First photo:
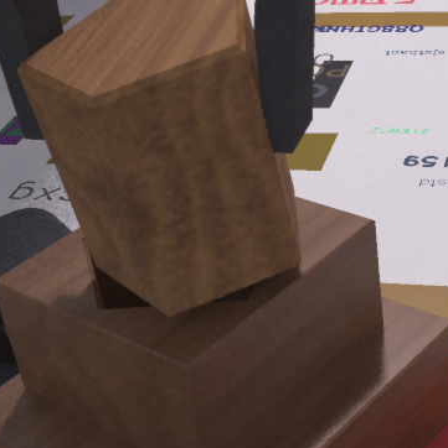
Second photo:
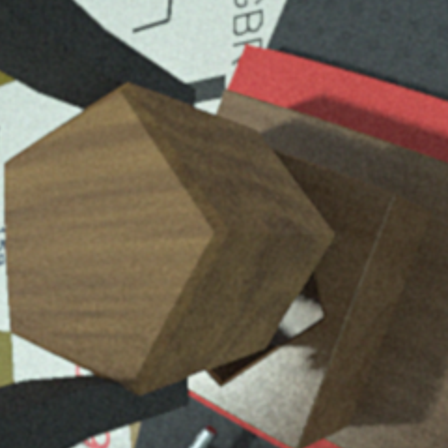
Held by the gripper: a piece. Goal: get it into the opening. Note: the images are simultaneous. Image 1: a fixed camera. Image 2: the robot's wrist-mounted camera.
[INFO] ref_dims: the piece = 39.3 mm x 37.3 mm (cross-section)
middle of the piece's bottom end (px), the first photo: (208, 247)
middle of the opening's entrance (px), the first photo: (185, 249)
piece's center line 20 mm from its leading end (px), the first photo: (177, 153)
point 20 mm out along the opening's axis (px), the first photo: (166, 152)
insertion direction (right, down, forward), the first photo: [0.10, 0.82, 0.57]
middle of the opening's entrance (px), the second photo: (227, 272)
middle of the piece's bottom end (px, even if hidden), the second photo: (231, 240)
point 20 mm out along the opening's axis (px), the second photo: (162, 267)
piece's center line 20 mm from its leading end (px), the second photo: (174, 240)
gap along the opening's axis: 2.2 mm
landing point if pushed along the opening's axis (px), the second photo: (237, 241)
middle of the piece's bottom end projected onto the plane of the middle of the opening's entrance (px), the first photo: (210, 258)
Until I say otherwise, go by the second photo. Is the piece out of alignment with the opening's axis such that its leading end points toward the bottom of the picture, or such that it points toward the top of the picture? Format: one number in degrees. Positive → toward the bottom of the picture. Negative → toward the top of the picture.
-4
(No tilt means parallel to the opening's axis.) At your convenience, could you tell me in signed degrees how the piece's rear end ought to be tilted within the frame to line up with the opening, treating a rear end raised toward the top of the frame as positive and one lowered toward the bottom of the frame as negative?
+4°
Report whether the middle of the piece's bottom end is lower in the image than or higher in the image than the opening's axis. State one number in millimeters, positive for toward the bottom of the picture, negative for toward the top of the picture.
-6.0
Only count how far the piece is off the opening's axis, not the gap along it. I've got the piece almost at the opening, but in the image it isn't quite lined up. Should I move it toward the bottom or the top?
bottom
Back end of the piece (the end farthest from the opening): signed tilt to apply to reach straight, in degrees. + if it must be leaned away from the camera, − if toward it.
5°
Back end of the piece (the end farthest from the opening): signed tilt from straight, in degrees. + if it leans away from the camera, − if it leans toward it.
-5°
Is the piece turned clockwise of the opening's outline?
No.
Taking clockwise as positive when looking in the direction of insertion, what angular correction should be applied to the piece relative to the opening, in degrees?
23°
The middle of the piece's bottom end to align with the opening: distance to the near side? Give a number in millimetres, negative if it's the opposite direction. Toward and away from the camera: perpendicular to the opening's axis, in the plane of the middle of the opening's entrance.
-1.5
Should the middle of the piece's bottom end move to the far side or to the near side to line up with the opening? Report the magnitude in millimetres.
1.5 mm to the far side
